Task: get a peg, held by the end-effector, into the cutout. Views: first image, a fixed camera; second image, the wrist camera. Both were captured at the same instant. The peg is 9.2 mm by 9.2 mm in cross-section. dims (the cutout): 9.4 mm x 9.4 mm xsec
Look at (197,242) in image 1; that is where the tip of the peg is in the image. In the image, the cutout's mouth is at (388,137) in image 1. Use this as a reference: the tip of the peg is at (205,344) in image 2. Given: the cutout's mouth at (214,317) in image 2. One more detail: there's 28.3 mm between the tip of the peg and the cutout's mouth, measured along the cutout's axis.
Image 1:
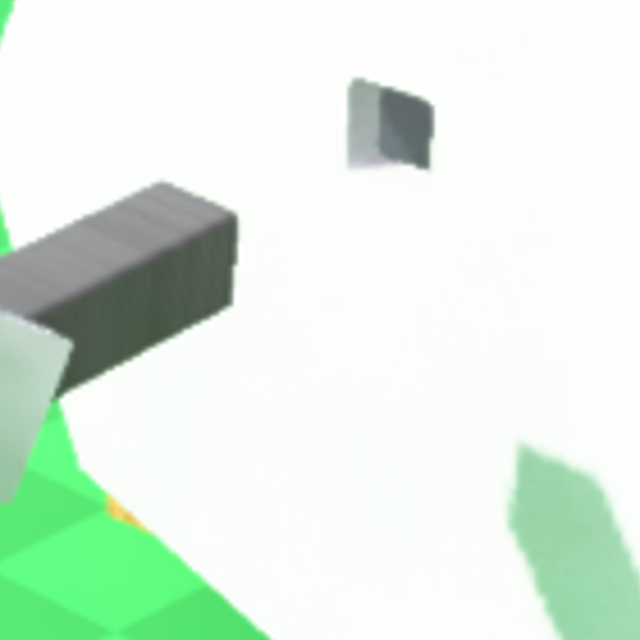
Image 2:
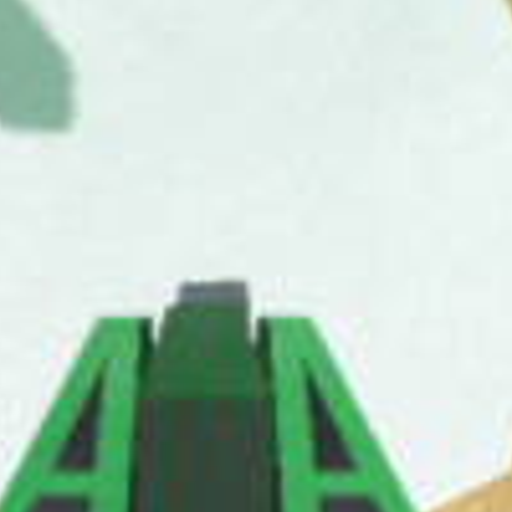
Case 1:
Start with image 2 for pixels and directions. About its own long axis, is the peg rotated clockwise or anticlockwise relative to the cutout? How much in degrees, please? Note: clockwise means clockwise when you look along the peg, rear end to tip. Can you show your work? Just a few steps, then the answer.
Across its tip, its midline runs from (168,344) to (242,345)
Matched to the cutout, that would run from (168,347) to (242,342)
So it's rolled about 4° clockwise
=> Clockwise, 4°

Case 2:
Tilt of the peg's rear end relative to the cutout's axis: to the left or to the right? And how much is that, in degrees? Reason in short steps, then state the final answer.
Tip at (205,344)
50 mm back along its center line: (204,420)
If it were straight, that would be at (204,420)
The difference has a component of 0.0 px to the left
At about 12.67 px/mm, that's 0.0 / 12.67 = 0.0 mm
Its rear end leans asin(0.0 / 50) = 0° that way
=> 0°

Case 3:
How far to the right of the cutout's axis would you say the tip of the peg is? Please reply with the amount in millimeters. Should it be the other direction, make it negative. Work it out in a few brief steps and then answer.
Tip at (205,344), cutout at (214,317)
Gap along the axis ≈ 28.3 mm
Pushed straight in, it lands at (205,318)
Its miss has a component of 8.8 px to the left
Scale that way ≈ 7.92 px/mm
Offset = 8.8 / 7.92 = 1.1 mm
=> -1.1
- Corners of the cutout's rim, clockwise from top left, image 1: (348,73), (435,100), (429,201), (343,172)
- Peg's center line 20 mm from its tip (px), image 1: (38,322)
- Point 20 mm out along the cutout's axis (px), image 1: (248,207)
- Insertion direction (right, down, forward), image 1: [0.65, -0.41, 0.64]
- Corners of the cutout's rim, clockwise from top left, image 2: (174,283), (248,277), (254,352), (179,357)
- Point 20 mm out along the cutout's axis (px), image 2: (215,335)
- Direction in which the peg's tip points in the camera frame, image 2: [0.00, 0.00, 1.00]
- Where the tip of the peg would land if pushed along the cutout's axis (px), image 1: (399,140)

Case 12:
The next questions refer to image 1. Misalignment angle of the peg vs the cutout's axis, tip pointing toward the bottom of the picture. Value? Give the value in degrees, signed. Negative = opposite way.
0

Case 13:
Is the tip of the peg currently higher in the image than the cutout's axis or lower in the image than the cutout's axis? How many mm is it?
Lower, 0.7 mm
